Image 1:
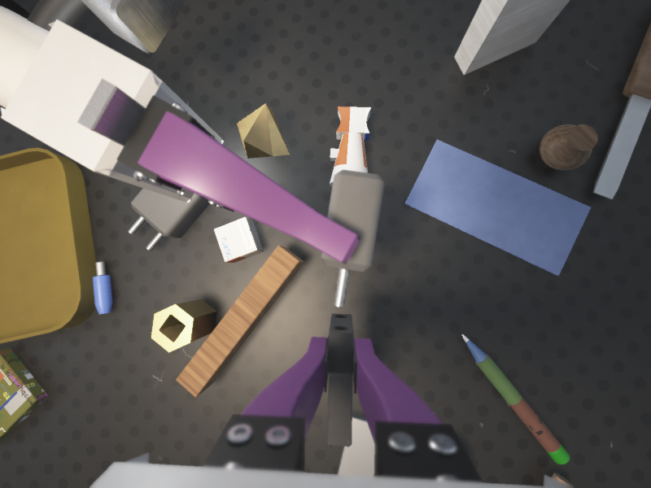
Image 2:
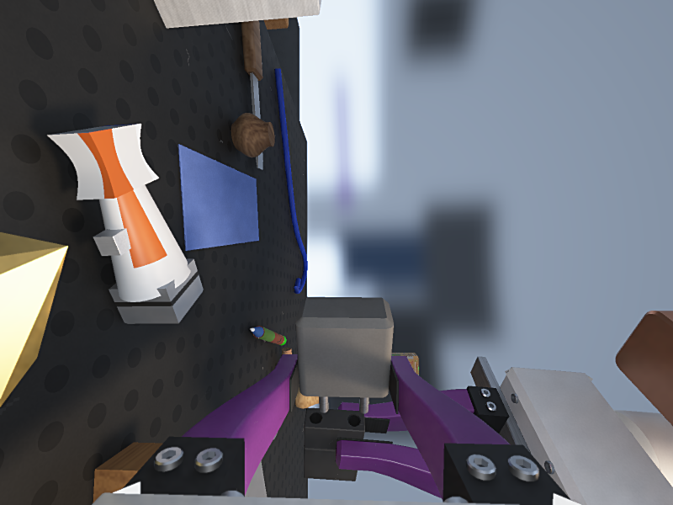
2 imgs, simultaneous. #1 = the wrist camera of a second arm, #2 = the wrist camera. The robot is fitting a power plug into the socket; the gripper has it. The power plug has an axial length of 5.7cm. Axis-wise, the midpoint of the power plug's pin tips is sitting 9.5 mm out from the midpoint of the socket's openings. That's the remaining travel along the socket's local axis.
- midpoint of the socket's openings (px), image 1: (341, 321)
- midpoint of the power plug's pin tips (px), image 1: (338, 303)
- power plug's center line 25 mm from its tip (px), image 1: (347, 250)
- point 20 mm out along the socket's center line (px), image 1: (342, 279)
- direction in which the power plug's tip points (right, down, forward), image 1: [-0.16, 0.99, -0.02]
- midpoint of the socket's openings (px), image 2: (335, 418)
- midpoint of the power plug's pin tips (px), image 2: (343, 410)
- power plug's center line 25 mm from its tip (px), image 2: (344, 369)
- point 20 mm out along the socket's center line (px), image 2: (337, 393)
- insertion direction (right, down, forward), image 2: [-0.06, 0.86, 0.51]
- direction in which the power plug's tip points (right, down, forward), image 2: [0.00, 0.92, 0.38]
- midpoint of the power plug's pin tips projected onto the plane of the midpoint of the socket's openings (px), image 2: (342, 421)
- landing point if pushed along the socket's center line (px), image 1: (338, 323)
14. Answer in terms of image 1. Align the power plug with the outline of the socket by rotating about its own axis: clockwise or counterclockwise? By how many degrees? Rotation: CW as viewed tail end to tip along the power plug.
0°
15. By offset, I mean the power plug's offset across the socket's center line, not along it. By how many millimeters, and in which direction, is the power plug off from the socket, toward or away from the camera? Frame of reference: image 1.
4 mm toward the camera
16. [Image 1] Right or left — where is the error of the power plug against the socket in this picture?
Left
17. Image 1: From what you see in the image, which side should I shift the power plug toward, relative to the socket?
The right
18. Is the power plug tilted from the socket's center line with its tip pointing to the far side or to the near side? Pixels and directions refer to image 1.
near side
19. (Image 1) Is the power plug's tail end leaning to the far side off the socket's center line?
yes
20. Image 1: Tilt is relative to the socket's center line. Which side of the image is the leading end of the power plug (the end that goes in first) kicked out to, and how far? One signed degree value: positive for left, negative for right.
8°
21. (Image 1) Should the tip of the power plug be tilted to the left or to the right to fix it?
The tip should be tilted to the right.
